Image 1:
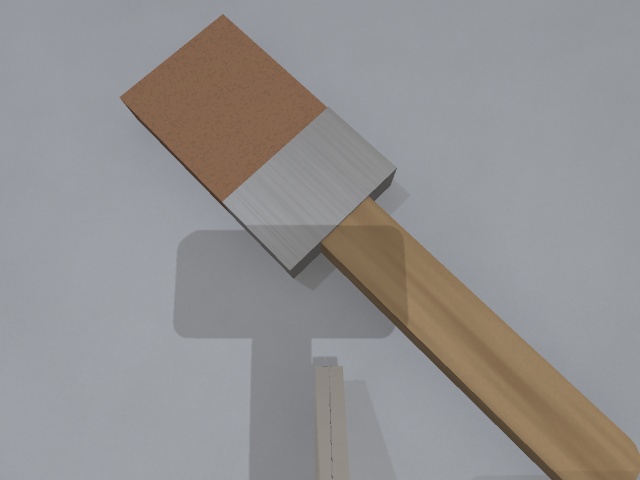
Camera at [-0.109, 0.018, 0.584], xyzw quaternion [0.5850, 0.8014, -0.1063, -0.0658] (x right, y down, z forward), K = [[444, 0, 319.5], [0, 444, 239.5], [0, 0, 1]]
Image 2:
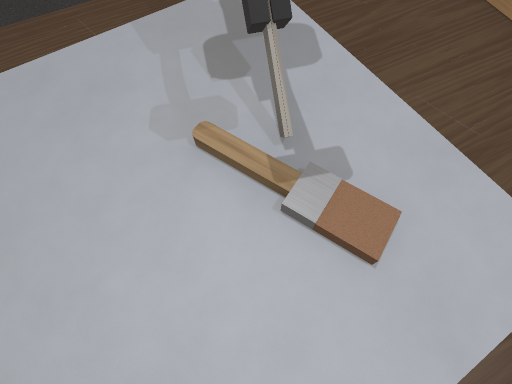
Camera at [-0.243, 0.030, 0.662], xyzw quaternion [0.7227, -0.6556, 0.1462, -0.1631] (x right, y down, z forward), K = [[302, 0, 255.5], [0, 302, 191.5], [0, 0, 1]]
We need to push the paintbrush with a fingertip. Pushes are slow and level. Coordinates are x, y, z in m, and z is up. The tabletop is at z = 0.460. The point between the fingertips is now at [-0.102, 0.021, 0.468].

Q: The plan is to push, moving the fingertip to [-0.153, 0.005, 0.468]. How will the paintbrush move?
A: It slides along with almost no turn.

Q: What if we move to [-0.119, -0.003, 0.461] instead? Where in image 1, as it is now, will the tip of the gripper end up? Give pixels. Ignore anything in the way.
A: [266, 296]
